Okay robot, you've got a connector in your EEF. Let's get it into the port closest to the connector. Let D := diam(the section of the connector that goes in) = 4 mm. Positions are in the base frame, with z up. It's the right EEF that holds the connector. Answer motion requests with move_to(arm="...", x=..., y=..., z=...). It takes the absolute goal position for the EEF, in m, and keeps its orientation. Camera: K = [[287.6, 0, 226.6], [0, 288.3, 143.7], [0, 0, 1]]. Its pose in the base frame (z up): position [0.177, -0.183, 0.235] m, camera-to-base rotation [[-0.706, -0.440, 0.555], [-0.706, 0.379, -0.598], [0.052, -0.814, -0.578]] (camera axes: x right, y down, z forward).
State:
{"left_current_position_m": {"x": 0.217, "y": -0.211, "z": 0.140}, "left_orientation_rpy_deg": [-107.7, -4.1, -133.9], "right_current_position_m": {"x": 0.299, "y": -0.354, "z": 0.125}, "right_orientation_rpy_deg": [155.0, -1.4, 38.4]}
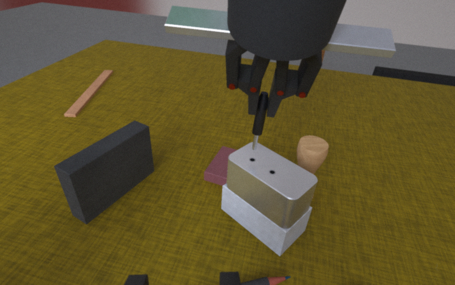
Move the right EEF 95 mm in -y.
move_to(arm="right", x=0.299, y=-0.449, z=0.125)
